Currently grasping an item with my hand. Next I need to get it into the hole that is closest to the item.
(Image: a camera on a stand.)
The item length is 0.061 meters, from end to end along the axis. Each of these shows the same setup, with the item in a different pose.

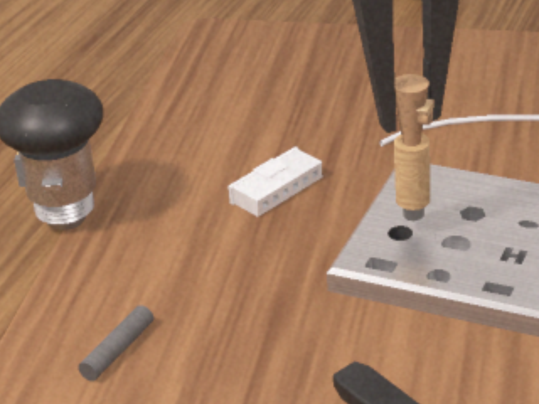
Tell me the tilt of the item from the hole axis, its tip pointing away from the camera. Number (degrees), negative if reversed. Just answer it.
0.0

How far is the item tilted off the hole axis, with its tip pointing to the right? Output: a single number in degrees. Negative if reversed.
0.0
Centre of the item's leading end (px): [413, 214]
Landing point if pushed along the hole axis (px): [413, 229]
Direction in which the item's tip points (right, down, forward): [0.03, 0.87, 0.49]

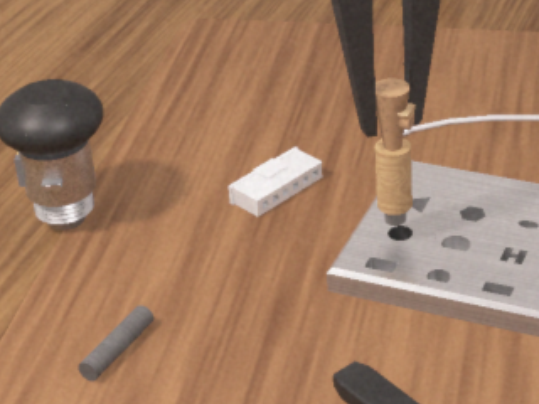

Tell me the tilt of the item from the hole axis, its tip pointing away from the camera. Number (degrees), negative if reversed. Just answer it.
0.0

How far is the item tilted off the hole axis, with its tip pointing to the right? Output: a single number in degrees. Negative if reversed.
0.0
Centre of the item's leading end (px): [395, 219]
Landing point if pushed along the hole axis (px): [395, 235]
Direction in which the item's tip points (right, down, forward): [0.03, 0.87, 0.49]
